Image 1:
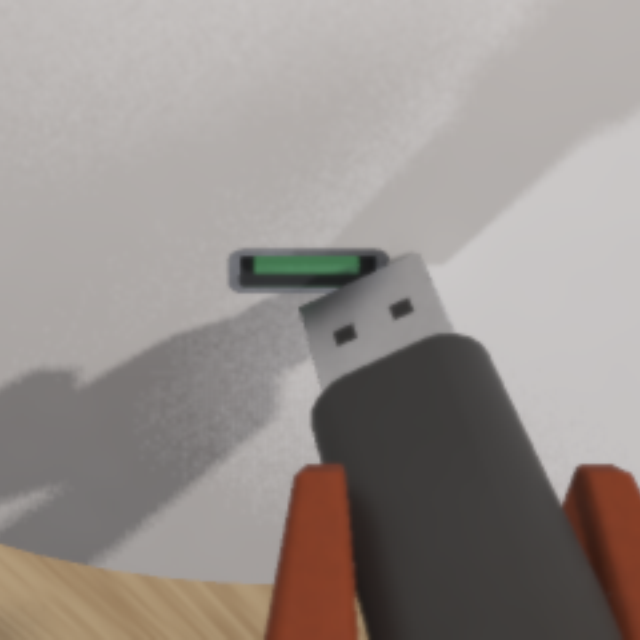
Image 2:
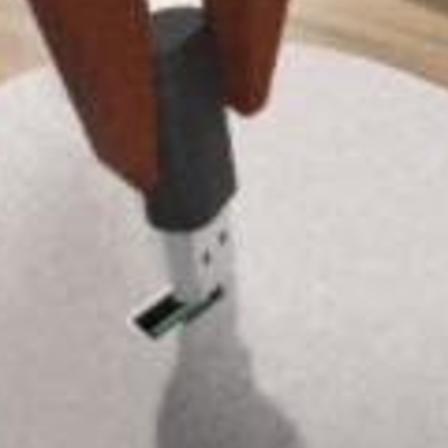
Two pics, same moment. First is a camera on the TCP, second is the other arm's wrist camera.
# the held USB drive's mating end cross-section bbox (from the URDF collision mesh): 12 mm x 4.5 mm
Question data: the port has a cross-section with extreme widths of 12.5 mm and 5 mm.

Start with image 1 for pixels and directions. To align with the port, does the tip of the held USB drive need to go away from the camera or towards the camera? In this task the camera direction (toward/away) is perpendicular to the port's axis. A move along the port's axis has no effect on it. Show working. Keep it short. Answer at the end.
Image 1: leading end at [366, 295], port at [307, 271]
Image 2: leading end at [205, 280], port at [175, 306]
Let g be the gap along the axis, d the offset away from image 1's camera, and s the offset to the right in image 1
s ≈ 5.1 mm
In image 1 it looks 2.3 mm out along the axis: 0.83 g + 0.55 d - 0.01 s = 2.3
In image 2 it looks 3.3 mm out along the axis: 0.63 g - 0.53 d + 0.56 s = 3.3
Solving: g = 1.9 mm, d = 1.4 mm
So: towards
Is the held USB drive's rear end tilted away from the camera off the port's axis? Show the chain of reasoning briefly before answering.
If it were straight, the held USB drive would be seen about 58° from end-on
It's seen about 42° from end-on
Its rear end leans 58 - 42 = 16° towards the camera, so its leading end points away from the camera
So: no
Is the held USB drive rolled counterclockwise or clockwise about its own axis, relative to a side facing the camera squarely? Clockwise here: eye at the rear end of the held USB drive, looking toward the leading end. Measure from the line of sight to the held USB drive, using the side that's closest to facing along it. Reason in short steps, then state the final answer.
Across its leading end, its midline runs from [306, 323] to [426, 267]
Square to the camera, that would run from [303, 319] to [428, 272]
So it's rolled about 5° counterclockwise
So: counterclockwise
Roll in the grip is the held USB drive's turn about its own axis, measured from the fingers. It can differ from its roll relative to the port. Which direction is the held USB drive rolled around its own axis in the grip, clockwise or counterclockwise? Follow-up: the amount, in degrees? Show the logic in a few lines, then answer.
Across its leading end, its midline runs from [306, 323] to [426, 267]
Square in the fingers, that would run from [300, 301] to [430, 290]
So it's rolled about 24° counterclockwise
So: 24° counterclockwise
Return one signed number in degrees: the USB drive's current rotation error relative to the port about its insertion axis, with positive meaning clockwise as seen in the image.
-23
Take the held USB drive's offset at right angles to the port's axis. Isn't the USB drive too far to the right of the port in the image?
Yes
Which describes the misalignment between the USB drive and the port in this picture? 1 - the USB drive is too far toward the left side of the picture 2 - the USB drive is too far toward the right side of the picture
2
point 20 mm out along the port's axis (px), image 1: [323, 497]
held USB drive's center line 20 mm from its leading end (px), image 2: [185, 155]
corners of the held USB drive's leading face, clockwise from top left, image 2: [209, 256], [237, 260], [202, 305], [173, 301]
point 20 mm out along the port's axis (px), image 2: [169, 210]
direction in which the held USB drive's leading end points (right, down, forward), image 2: [0.15, 0.91, 0.39]
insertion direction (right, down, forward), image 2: [0.04, 0.75, 0.66]
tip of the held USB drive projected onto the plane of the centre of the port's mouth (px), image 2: [206, 289]
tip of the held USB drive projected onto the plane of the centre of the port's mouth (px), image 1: [364, 276]
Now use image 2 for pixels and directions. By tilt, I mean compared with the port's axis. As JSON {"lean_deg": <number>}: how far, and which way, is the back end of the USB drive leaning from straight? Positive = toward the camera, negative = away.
{"lean_deg": -19}
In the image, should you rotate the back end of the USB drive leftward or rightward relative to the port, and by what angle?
Rightward, 6°
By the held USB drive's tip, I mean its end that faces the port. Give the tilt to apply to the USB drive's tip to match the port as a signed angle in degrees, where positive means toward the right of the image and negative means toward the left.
-6°
